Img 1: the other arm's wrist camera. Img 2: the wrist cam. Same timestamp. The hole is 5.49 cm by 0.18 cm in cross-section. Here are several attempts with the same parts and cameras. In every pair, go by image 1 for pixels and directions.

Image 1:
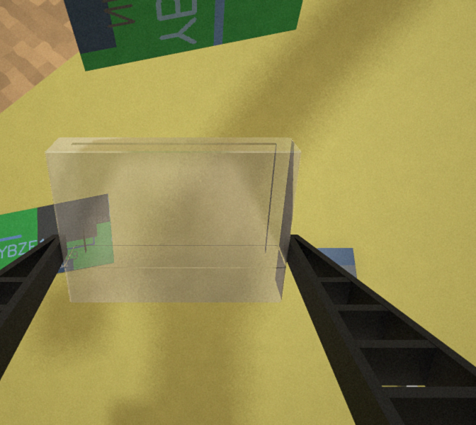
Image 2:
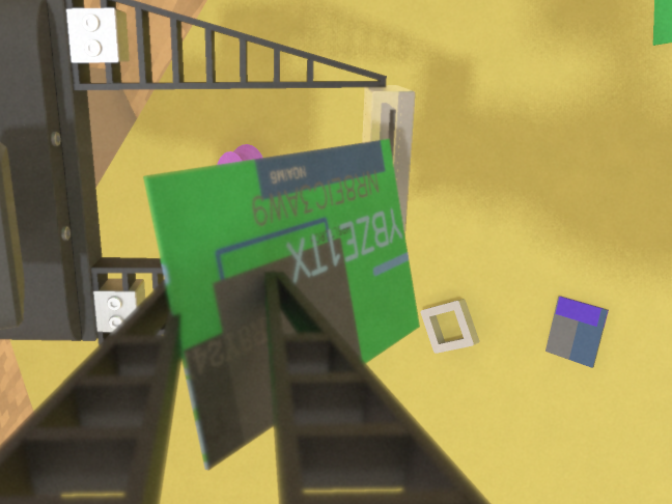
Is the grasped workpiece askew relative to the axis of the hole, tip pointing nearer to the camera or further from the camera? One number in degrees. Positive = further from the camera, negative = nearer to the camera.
33
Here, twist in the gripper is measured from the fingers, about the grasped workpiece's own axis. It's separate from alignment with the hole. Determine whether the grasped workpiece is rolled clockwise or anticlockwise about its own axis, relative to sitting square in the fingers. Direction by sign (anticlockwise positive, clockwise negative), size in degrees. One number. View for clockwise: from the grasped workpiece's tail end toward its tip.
14
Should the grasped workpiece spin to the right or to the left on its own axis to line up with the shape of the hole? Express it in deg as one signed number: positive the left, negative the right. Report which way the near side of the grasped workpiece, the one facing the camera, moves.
15
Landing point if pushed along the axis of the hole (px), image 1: (192, 140)

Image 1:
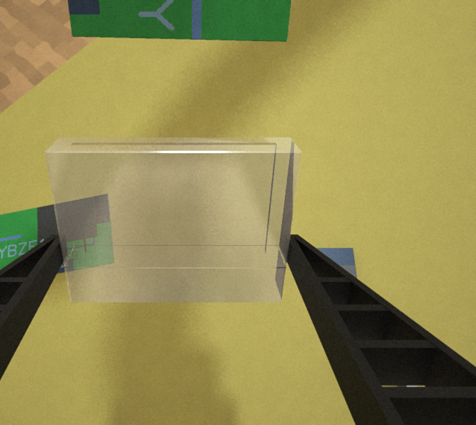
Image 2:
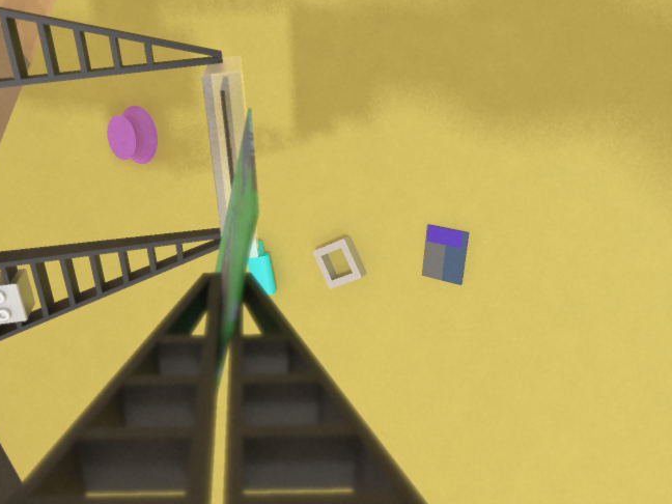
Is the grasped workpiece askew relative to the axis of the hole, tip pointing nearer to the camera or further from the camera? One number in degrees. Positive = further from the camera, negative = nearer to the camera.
0
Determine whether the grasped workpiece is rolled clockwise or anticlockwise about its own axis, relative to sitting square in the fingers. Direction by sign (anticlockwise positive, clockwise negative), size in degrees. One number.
-12
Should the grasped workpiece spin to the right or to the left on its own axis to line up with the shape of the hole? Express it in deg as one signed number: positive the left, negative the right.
-17
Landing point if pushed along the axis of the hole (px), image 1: (173, 143)
